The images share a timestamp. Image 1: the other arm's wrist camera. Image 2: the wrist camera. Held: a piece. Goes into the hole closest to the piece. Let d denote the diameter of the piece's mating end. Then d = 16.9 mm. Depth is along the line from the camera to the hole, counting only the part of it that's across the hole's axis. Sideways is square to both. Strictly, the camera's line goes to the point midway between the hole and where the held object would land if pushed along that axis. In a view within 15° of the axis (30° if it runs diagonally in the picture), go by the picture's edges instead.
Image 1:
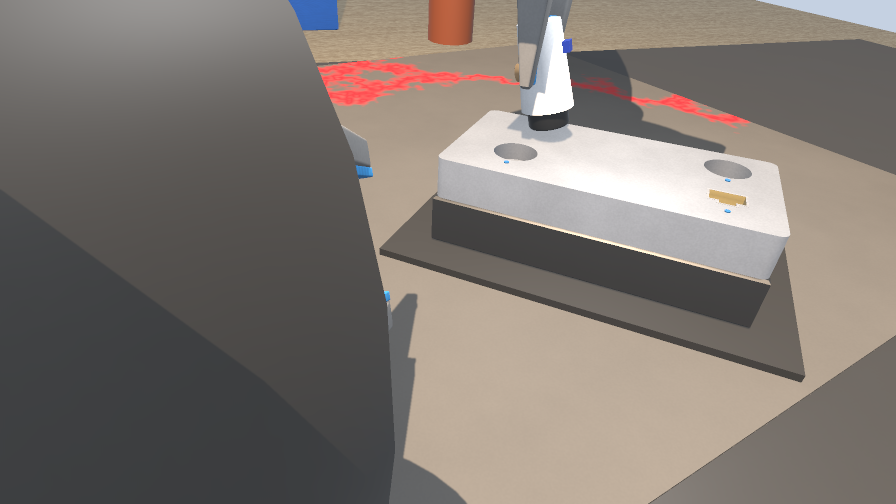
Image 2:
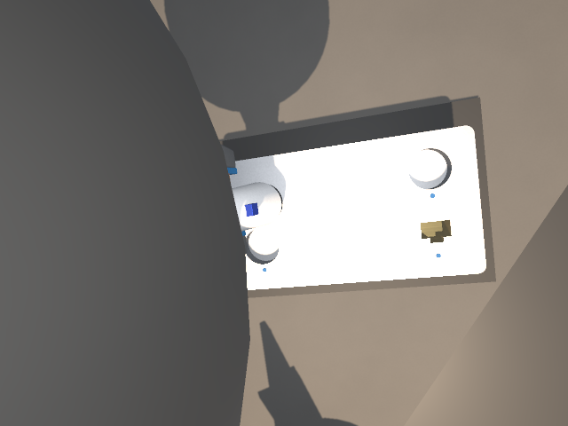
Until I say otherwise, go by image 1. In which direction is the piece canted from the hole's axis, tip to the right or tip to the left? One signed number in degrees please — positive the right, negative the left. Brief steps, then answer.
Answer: Tip at (549, 124)
20 mm back along its center line: (544, 76)
If it were straight, that would be at (556, 76)
The difference has a component of 12.3 px to the left
At about 2.5 px/mm, that's 12.3 / 2.5 = 4.9 mm
Its tail end leans asin(4.9 / 20) = 14° that way, so its tip points to the right
So: 14
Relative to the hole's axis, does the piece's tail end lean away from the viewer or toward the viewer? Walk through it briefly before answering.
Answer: Tip at (549, 124)
20 mm back along its center line: (544, 76)
If it were straight, that would be at (556, 76)
The difference has a component of 0.5 px away from the viewer
At about 0.69 px/mm, that's 0.5 / 0.69 = 0.7 mm
Its tail end leans asin(0.7 / 20) = 2° that way, so its tip points toward the viewer
So: Away
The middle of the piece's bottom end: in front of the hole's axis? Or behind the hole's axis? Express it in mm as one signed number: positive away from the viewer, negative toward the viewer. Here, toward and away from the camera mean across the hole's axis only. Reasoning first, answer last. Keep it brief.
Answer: Image 1: tip at (549, 124), hole at (515, 151)
Image 2: tip at (267, 202), hole at (261, 246)
Let g be the gap along the axis, d the offset away from image 1's camera, and s the offset to the right in image 1
s ≈ 12.0 mm
In image 1 it looks 12.7 mm out along the axis: 0.92 g + 0.39 d - 0.01 s = 12.7
In image 2 it looks -14.6 mm across the axis (down is positive): -0.96 d + 0.3 s = -14.6
Solving: g = 5.9 mm, d = 19.0 mm
So: 19.0
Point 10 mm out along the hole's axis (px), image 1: (518, 128)
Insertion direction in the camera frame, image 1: [-0.04, 0.82, 0.56]
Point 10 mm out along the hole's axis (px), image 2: (255, 250)
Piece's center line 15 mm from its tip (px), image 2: (250, 206)
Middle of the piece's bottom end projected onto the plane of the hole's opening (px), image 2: (270, 201)
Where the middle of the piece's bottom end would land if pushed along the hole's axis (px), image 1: (546, 137)
